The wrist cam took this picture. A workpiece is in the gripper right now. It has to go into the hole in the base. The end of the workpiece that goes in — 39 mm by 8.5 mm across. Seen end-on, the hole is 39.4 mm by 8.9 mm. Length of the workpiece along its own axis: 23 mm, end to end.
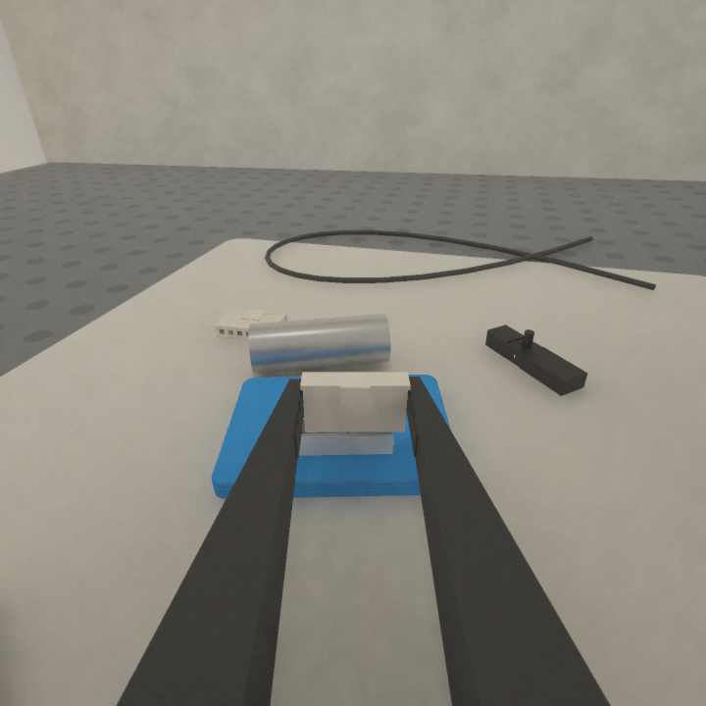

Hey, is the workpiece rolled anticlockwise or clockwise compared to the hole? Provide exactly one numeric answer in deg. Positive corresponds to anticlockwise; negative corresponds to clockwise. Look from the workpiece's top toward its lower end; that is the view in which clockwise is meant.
0
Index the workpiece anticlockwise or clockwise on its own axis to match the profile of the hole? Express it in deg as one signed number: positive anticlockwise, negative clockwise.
0
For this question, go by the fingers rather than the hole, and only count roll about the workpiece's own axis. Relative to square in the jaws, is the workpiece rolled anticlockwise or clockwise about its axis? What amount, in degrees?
0°
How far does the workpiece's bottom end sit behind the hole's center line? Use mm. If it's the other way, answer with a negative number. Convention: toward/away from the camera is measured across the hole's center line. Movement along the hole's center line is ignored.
-3.5
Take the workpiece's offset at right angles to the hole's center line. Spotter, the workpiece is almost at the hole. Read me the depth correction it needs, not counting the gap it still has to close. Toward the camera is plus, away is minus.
-3.5 mm
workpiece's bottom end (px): (354, 425)
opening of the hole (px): (340, 425)
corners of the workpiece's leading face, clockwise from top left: (306, 418), (402, 418), (404, 432), (305, 432)
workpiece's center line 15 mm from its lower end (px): (355, 395)
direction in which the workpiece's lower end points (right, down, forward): [-0.01, 0.86, 0.50]
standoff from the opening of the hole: 2.9 mm
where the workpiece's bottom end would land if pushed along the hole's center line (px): (355, 431)
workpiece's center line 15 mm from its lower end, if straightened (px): (354, 395)
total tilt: 1°
